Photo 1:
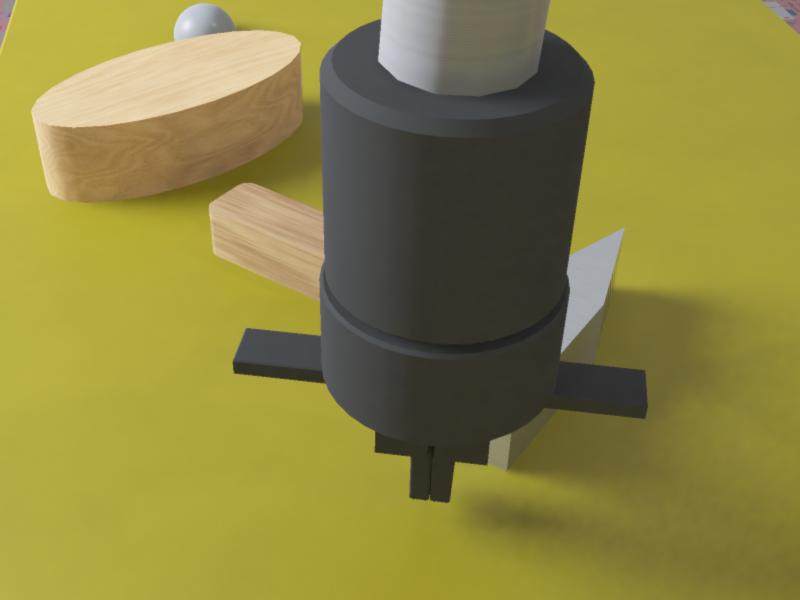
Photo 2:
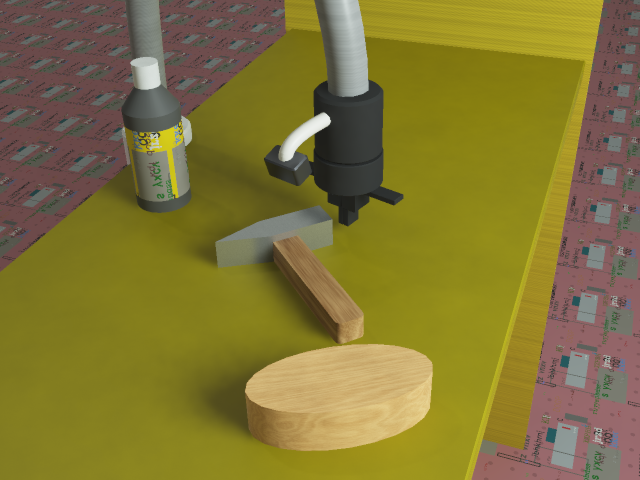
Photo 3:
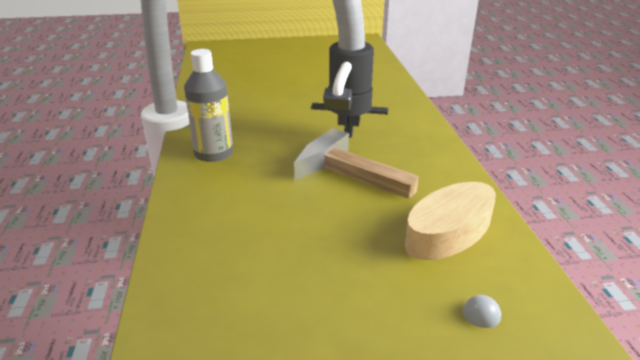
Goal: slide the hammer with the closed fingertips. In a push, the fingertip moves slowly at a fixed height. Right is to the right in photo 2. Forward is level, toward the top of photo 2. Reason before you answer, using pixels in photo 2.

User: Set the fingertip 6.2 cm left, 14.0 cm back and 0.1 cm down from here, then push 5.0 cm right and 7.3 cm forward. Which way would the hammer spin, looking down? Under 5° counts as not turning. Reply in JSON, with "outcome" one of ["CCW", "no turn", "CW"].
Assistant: Center of mass: (285, 239)
Path: (286, 303) to (338, 258)
Looking along the push, its line passes 6.0 cm right of the center of mass.
Pushing on the right turns it counterclockwise.
Answer: {"outcome": "CCW"}
